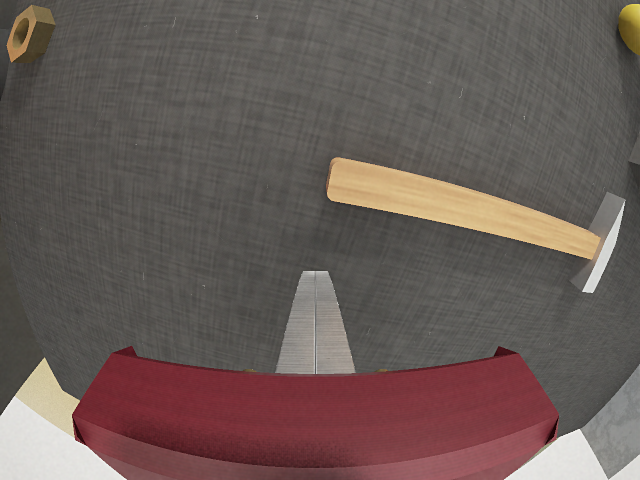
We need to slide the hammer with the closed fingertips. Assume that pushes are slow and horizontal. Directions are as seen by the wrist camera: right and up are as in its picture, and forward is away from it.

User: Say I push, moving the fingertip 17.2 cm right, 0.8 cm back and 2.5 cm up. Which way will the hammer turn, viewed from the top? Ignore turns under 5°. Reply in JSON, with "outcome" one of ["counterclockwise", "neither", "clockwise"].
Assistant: {"outcome": "clockwise"}
